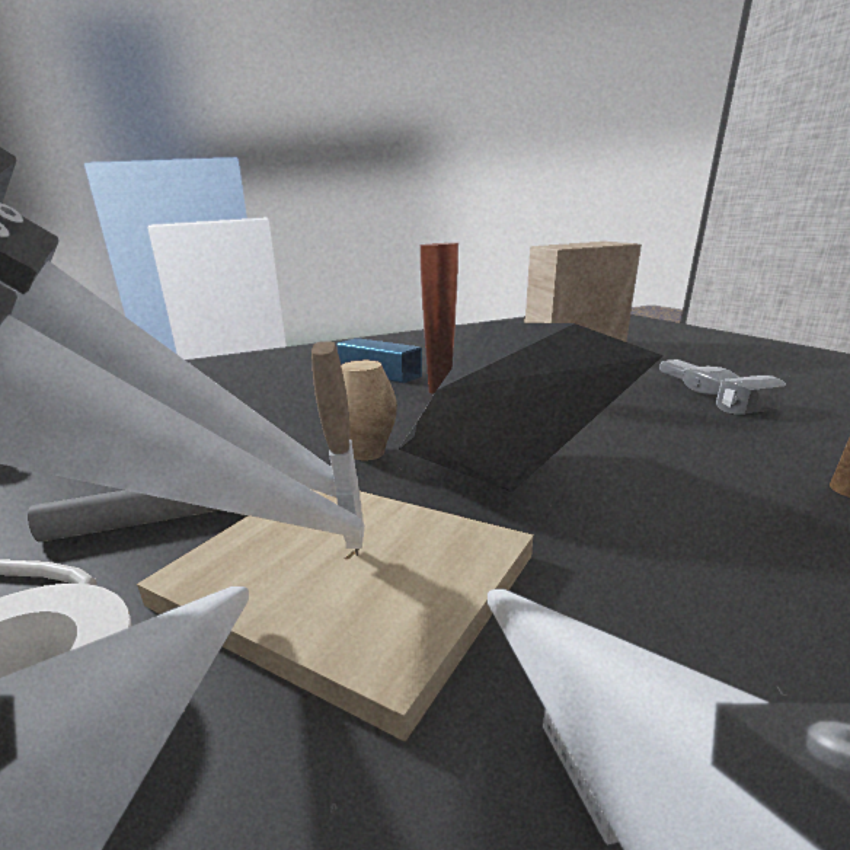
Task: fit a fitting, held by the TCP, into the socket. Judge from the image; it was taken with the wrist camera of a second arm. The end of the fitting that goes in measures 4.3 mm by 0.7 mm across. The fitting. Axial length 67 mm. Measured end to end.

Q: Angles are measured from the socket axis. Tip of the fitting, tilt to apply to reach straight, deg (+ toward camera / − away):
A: 17°
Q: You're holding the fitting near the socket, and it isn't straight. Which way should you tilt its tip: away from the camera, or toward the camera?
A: toward
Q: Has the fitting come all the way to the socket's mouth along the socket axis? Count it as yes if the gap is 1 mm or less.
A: Yes
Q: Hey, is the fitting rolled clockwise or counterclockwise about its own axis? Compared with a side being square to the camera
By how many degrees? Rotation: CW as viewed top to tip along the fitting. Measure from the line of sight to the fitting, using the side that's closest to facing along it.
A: Can't tell exactly from this view: probably between 39° clockwise and 3° counterclockwise. A closer look or another angle would help.
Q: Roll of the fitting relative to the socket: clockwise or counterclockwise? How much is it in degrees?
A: Hard to tell from this view: somewhere between 18° counterclockwise and 60° counterclockwise. A closer look or another angle would help.
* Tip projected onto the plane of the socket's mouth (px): [358, 552]
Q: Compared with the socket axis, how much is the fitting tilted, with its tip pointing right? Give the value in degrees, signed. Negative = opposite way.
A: 3
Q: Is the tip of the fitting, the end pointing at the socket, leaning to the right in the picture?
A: Yes
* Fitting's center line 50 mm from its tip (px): [334, 414]
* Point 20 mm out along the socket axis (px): [344, 495]
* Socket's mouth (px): [350, 555]
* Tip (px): [357, 550]
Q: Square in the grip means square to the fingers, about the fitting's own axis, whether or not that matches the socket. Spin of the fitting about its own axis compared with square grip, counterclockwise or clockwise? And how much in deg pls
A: Unclear from this view: somewhere between 28° clockwise and 14° counterclockwise. I'd look again from closer, or from another side.
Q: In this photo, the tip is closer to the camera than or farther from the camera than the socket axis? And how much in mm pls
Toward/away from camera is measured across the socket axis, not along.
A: Farther, 1 mm
